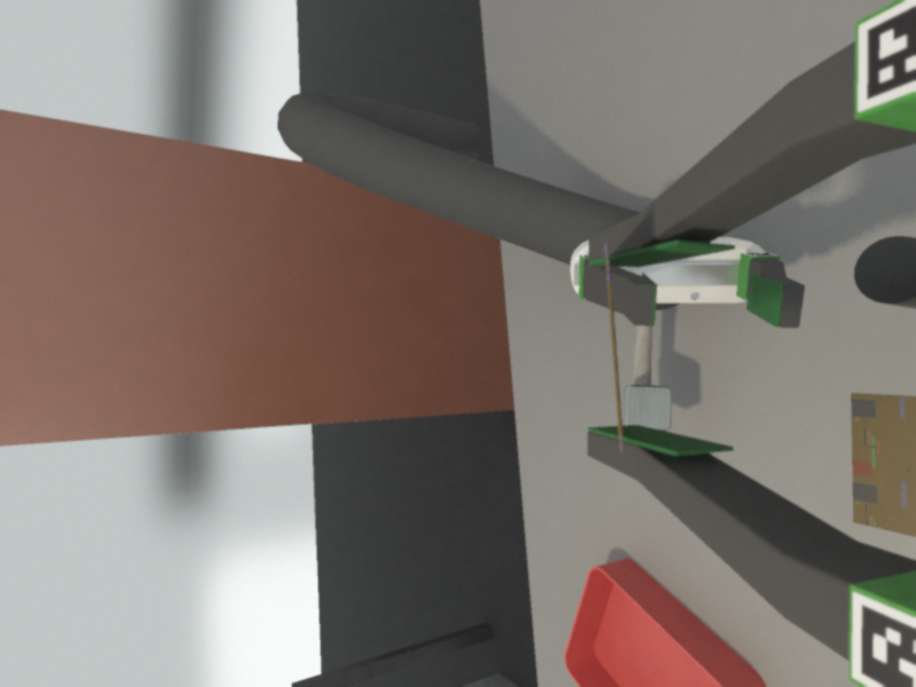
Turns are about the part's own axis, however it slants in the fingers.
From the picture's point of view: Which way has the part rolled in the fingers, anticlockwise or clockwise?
anticlockwise

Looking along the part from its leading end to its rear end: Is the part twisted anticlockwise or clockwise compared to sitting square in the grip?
clockwise
